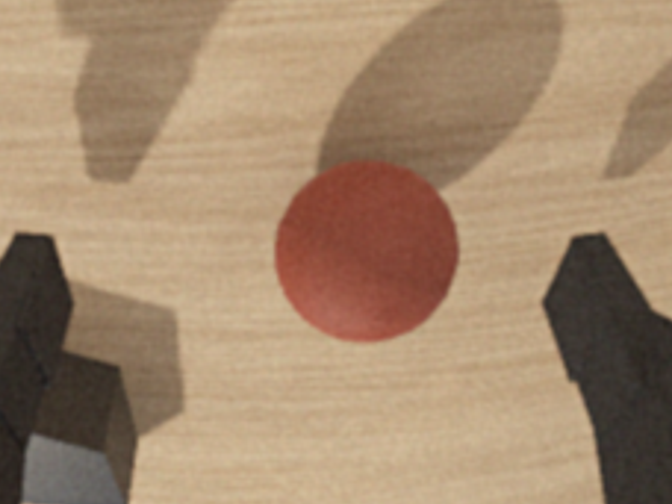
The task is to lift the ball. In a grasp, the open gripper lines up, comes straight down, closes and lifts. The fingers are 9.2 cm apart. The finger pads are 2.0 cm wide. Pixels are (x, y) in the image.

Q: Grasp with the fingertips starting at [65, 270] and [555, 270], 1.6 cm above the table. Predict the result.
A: It's held firmly, and lifts cleanly.
